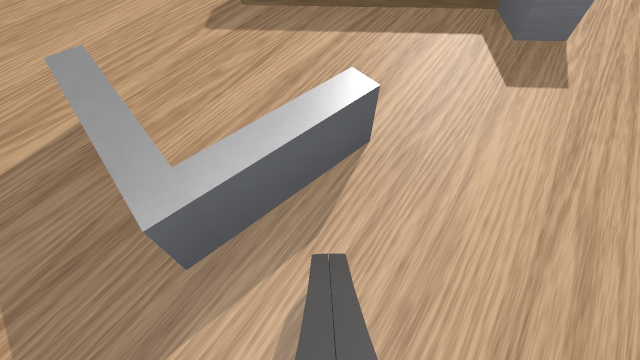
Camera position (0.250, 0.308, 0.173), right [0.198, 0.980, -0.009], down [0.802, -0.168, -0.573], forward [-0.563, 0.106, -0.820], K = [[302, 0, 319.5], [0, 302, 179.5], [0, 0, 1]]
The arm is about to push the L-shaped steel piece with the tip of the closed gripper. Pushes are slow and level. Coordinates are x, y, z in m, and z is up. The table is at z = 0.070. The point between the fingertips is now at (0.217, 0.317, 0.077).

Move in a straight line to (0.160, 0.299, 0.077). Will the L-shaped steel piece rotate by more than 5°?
Yes.
